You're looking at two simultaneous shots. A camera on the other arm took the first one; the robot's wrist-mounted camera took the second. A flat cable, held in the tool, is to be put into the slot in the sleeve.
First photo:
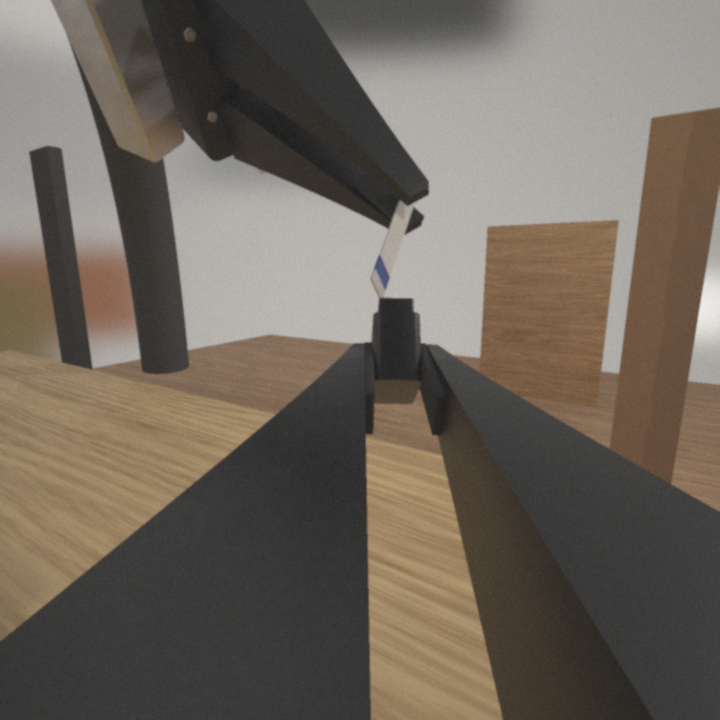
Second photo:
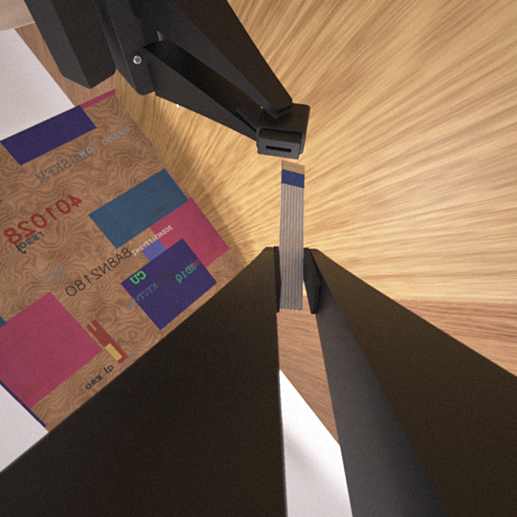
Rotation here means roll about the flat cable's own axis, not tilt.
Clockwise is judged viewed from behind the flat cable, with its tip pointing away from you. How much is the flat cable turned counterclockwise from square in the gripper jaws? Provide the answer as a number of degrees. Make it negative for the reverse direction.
-23

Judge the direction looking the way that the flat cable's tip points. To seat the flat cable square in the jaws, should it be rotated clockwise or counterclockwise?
Counterclockwise

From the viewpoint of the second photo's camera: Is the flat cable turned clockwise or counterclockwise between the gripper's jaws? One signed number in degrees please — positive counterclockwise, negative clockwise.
-23
